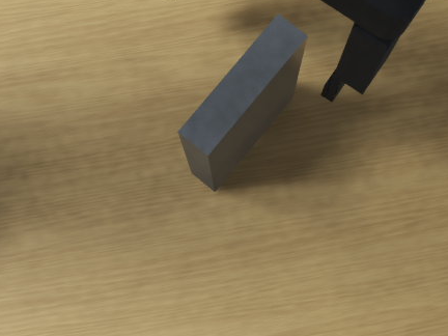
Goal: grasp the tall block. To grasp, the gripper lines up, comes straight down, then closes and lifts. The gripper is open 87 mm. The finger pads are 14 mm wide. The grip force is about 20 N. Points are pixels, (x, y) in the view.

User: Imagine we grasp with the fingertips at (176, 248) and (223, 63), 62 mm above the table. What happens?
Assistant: It slips out as the fingers close.
